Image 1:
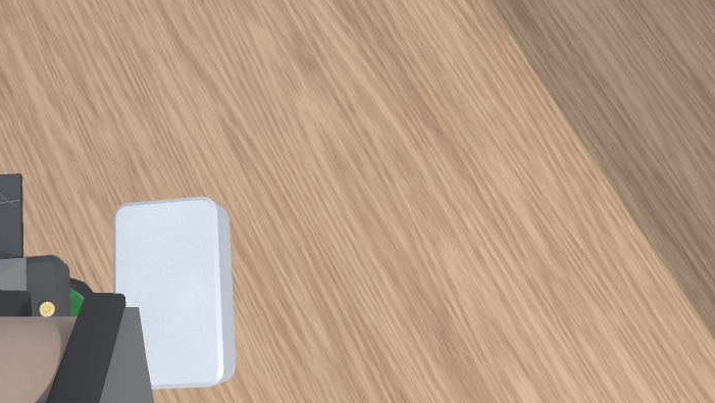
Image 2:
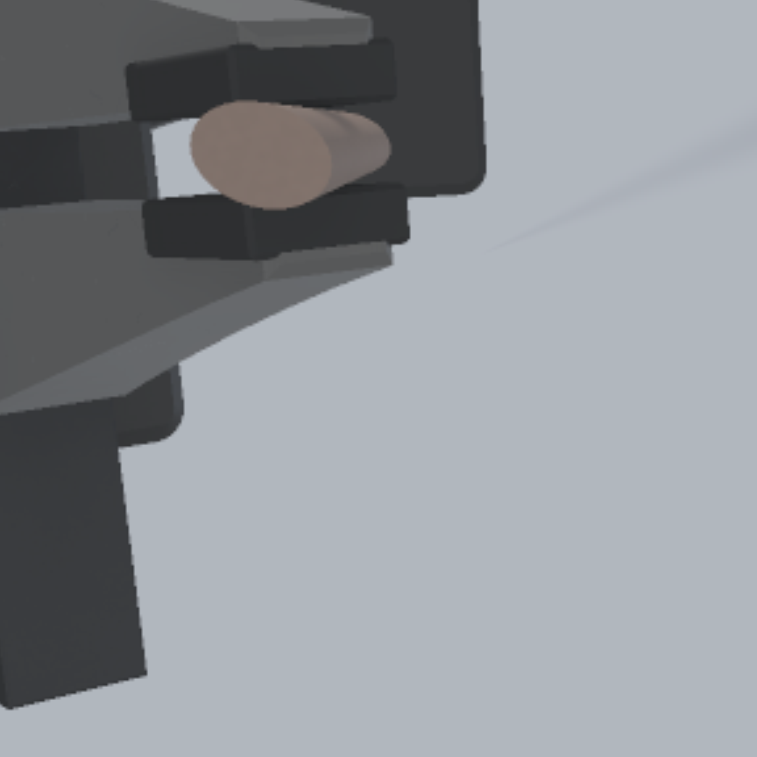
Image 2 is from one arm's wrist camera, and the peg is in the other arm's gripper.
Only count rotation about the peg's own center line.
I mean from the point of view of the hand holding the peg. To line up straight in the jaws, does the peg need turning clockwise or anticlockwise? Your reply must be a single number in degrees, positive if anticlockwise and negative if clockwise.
-20
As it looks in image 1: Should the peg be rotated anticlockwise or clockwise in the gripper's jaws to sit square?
clockwise
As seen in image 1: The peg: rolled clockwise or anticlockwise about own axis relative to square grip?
anticlockwise
